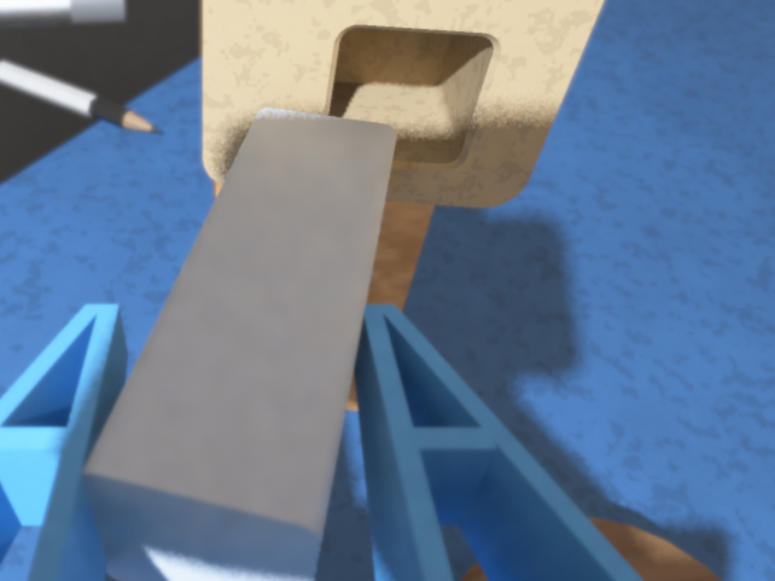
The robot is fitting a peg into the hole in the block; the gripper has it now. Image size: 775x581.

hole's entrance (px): (404, 103)
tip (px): (320, 175)
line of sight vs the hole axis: 32°
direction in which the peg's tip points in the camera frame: [0.26, -0.66, 0.71]
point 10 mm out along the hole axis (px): (412, 148)
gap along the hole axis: 4.4 mm
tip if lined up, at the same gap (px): (407, 122)
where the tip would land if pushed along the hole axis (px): (319, 155)

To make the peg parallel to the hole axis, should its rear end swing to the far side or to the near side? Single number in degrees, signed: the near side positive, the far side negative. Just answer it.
-4

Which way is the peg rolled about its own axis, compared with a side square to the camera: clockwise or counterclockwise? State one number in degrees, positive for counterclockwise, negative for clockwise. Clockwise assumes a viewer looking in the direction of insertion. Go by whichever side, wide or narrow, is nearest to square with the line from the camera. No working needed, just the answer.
10

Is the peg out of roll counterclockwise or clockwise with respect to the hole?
counterclockwise

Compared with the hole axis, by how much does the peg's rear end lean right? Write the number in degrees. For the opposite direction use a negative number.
-11

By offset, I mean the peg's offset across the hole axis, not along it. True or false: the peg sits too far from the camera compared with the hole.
True

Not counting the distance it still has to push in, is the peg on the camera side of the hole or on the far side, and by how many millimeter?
On the far side, 6.2 mm.
